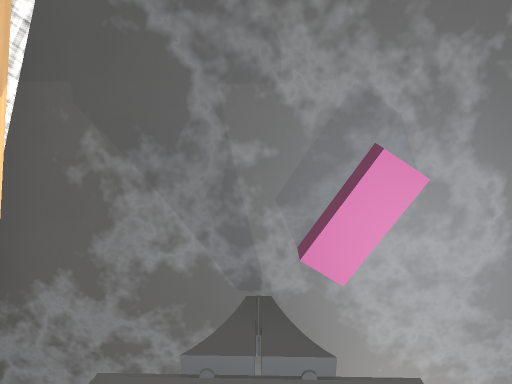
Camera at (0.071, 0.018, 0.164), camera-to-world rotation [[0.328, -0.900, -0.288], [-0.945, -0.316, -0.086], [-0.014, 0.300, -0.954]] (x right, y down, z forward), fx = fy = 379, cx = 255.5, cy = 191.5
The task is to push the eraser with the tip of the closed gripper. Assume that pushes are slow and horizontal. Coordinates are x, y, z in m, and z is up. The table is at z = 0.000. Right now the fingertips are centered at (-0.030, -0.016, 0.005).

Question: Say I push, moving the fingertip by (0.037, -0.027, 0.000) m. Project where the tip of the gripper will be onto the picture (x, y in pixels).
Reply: (339, 256)

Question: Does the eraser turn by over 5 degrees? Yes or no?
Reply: Yes
